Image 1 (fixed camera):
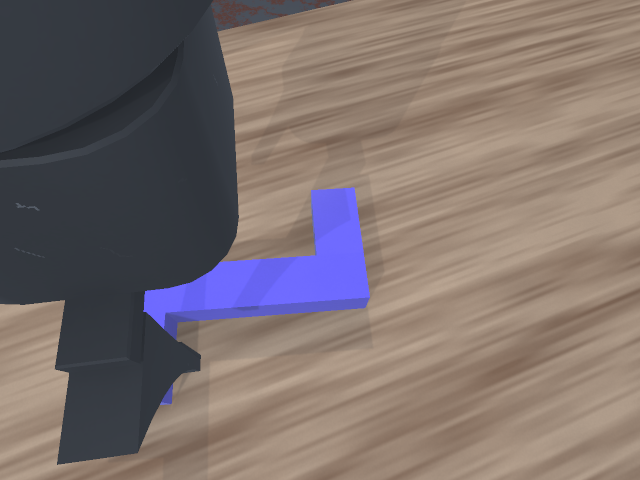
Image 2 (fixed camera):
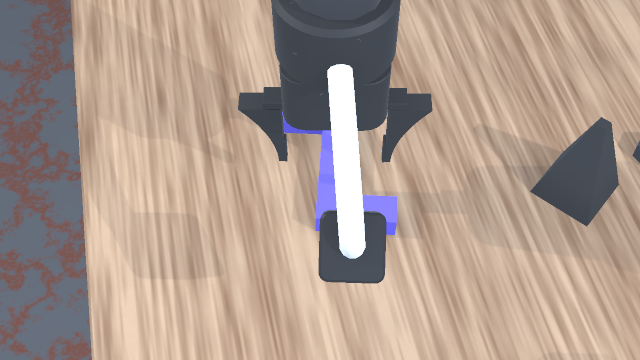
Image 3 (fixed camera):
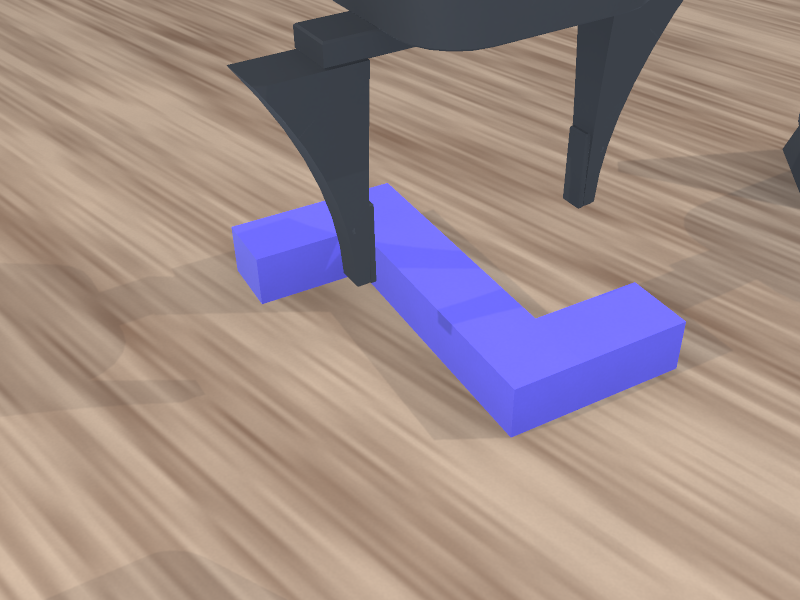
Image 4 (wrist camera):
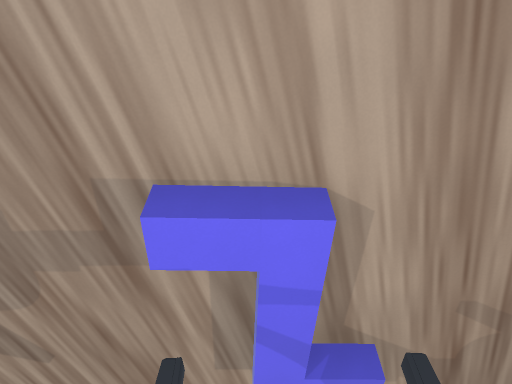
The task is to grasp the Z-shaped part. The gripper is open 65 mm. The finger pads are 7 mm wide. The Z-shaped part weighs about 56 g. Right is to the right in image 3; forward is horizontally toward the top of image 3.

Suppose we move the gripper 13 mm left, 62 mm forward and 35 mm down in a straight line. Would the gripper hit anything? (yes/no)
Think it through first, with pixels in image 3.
Path of the gripper's tip: [475, 238] to [422, 226]
Height above the table: 37 mm to 2 mm
After 57 mm, a finger hits the Z-shaped part at [335, 234].
Answer: yes
